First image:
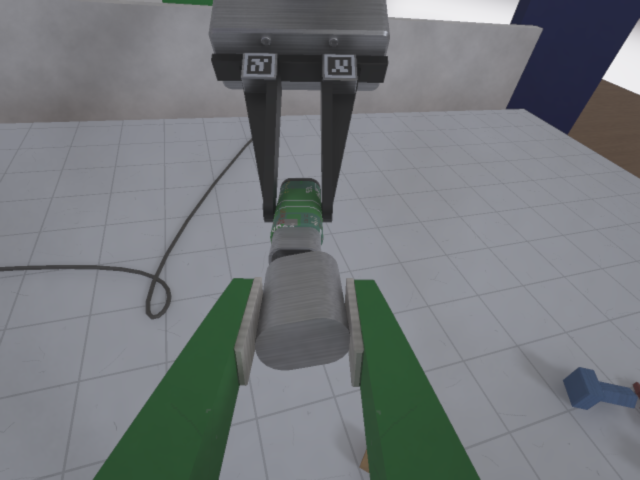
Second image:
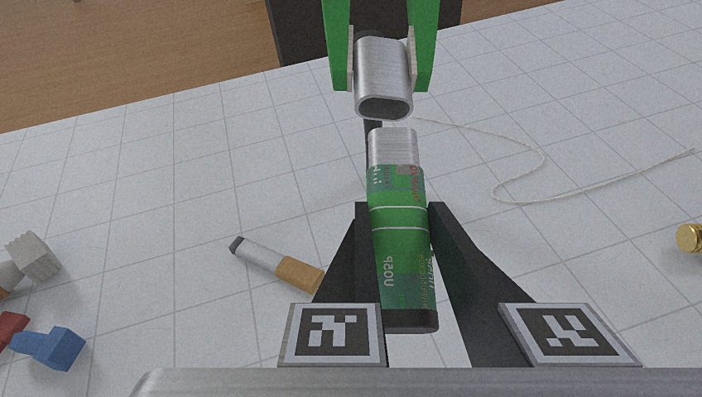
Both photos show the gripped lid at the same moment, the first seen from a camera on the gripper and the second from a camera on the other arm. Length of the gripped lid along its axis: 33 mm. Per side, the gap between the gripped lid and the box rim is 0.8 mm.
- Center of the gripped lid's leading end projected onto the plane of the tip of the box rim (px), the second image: (385, 132)
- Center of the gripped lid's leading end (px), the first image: (302, 273)
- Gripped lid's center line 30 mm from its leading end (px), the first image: (303, 337)
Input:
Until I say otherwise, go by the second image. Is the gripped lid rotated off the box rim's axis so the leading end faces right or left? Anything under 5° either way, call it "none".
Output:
none
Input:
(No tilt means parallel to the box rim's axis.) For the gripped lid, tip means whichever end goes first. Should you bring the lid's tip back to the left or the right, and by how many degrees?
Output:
The left, 2°
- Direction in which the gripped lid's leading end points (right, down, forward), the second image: [0.03, 0.88, -0.47]
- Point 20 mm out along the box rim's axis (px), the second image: (390, 97)
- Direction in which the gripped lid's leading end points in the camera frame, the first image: [-0.05, -0.47, 0.88]
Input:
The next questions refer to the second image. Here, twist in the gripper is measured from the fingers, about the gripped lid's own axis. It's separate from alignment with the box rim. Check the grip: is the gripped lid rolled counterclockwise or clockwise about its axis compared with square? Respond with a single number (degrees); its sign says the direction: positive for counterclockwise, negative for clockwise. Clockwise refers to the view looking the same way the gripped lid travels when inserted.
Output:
11
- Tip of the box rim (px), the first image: (295, 260)
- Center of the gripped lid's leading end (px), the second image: (384, 109)
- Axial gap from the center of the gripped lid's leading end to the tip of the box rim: 11.8 mm
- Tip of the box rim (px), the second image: (392, 135)
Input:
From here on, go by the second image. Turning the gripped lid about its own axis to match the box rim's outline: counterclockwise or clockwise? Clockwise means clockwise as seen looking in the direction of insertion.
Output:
Clockwise
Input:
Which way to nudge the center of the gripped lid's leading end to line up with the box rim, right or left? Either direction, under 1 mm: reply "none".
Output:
Right
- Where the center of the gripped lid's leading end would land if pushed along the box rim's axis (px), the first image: (303, 255)
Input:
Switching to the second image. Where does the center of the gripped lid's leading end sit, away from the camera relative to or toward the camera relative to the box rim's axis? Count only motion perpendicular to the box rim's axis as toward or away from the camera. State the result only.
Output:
Toward
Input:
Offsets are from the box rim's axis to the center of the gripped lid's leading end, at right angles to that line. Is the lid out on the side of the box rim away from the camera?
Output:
No
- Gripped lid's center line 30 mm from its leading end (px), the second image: (379, 56)
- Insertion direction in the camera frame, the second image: [0.00, 0.89, -0.46]
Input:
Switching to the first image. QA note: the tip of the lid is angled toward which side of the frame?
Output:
Left
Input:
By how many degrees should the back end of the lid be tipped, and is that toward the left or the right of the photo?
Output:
2°, toward the left.
